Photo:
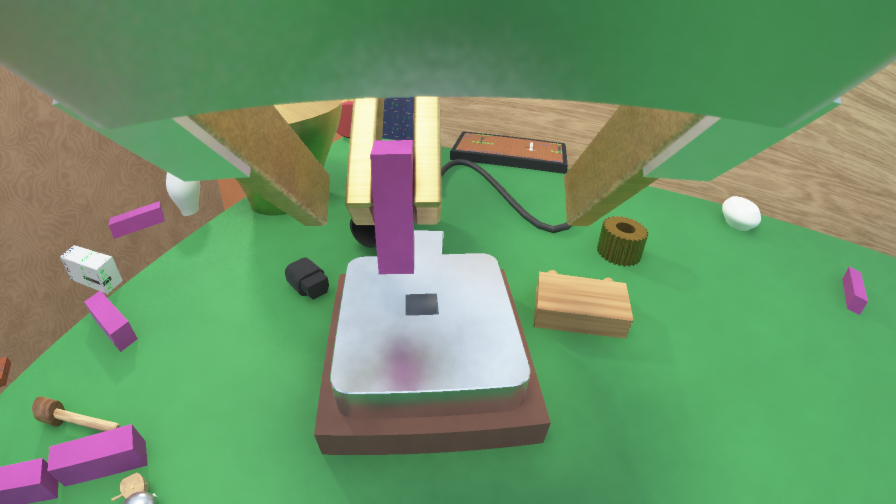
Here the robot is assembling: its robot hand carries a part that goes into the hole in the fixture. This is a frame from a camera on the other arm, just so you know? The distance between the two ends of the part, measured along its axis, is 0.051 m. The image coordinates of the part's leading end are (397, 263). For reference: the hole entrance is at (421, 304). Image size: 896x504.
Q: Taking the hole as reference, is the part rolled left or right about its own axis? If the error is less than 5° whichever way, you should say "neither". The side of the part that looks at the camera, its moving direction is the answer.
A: neither

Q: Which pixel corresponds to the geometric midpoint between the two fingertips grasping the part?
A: (394, 216)

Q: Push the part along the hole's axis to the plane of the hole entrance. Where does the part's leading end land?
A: (399, 309)

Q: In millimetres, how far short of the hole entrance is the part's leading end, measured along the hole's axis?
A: 25.7 mm

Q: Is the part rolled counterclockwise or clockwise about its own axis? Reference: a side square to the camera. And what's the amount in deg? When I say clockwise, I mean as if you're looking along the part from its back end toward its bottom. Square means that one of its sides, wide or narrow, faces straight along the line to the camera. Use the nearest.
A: 5° clockwise

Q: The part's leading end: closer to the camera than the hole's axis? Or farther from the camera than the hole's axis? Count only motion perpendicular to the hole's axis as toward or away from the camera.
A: Closer

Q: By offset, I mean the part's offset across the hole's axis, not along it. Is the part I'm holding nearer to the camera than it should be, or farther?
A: It's nearer than it should be.

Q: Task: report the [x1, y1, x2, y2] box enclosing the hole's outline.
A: [405, 293, 439, 315]

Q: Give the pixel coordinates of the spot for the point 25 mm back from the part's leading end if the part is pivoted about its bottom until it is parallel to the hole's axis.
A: (394, 211)

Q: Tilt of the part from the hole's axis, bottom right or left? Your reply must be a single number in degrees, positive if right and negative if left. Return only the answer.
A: 0

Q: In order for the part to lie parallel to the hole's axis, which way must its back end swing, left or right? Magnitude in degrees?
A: 0°

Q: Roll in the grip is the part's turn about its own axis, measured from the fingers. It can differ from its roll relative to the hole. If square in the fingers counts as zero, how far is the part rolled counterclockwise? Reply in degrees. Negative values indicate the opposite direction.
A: 0

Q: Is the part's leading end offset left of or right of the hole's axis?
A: Left

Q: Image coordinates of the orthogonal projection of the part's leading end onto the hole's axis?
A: (421, 258)

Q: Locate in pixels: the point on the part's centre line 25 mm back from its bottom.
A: (394, 211)

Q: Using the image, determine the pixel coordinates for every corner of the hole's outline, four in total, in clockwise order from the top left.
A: (405, 294), (436, 293), (439, 314), (405, 315)

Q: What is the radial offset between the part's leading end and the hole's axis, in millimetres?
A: 10.6
